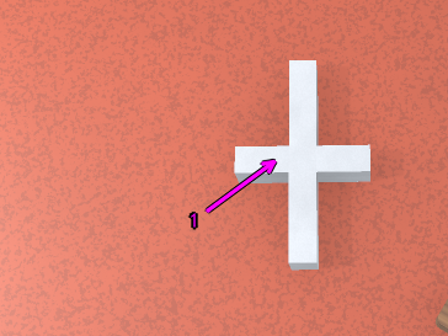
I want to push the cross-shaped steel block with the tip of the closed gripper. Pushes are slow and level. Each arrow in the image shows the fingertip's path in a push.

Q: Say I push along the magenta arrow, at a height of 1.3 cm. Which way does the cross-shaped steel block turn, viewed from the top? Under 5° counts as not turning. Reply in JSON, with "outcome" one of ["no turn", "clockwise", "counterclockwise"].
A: {"outcome": "clockwise"}
